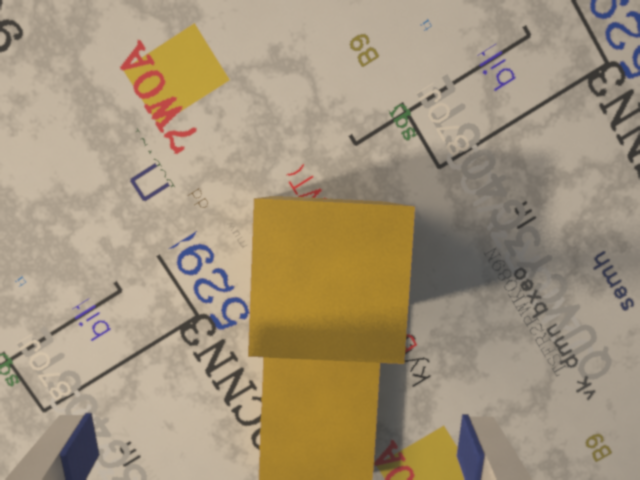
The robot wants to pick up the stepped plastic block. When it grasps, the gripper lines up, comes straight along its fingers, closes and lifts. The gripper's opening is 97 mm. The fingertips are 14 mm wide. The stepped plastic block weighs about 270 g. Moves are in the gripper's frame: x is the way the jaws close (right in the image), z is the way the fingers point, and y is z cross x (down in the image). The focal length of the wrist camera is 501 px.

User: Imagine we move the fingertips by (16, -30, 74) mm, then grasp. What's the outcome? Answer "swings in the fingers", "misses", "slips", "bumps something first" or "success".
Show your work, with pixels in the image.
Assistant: Open fingertips: (205, 234) and (457, 236)
Their height above the table: 52 mm
Way in: clear.
The fingers overlap it by 25 mm from their tips.
Width at the pads: 55 mm
Once gripped, the pads press on it head-on.
Weight: about 270 g
Center of mass: (325, 303)
The pads can hold that.
Answer: success

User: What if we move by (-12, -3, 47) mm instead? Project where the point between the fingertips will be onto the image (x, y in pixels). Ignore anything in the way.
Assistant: (254, 331)
